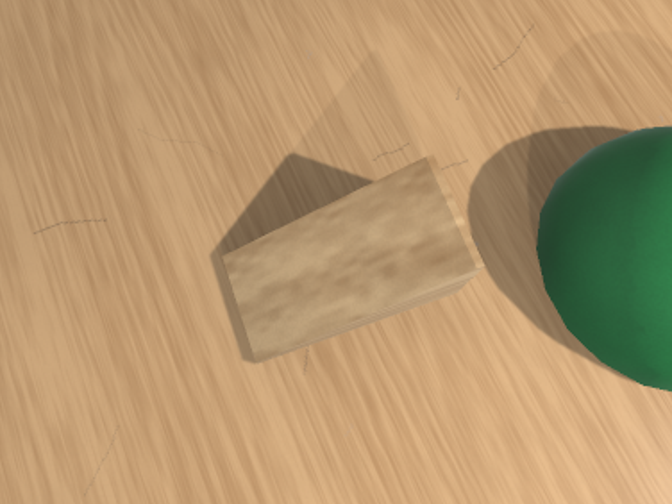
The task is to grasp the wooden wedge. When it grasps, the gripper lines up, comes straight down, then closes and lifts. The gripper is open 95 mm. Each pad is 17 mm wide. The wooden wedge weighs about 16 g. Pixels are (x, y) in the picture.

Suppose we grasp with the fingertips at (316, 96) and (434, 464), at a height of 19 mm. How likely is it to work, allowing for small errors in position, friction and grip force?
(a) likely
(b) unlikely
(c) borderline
c
